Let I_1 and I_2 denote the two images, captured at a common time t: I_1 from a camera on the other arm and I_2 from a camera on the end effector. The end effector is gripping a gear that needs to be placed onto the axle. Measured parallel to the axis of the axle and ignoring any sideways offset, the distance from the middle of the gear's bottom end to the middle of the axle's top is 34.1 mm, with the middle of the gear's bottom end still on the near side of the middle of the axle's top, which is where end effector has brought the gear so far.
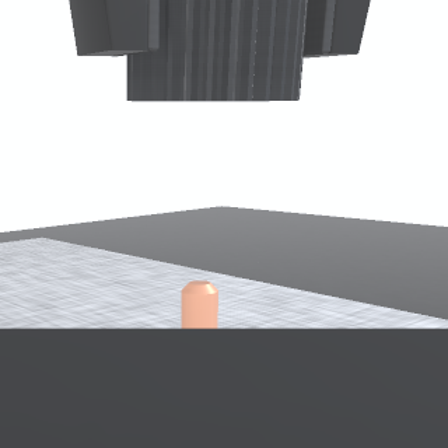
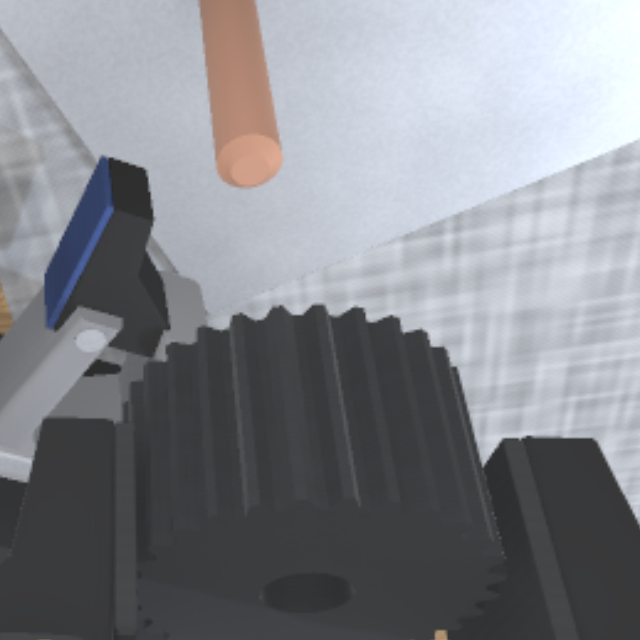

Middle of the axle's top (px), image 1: (199, 282)
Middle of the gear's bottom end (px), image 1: (211, 100)
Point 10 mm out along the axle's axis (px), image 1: (200, 232)
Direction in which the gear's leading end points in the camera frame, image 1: [0.00, 0.93, 0.36]
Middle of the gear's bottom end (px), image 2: (285, 414)
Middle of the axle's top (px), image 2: (250, 170)
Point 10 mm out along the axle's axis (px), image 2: (258, 227)
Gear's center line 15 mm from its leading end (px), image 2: (301, 553)
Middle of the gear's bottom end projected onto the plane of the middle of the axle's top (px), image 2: (253, 189)
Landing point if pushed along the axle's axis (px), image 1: (209, 284)
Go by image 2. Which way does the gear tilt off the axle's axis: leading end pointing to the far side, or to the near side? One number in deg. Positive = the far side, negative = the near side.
-3.6
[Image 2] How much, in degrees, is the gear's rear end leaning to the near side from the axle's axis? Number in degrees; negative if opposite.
-3.6
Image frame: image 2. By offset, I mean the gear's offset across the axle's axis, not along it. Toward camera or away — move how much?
2.7 mm toward the camera.
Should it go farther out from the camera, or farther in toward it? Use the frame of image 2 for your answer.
Farther in toward the camera, 2.7 mm.
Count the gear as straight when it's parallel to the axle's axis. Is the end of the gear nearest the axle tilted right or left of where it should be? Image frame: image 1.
left
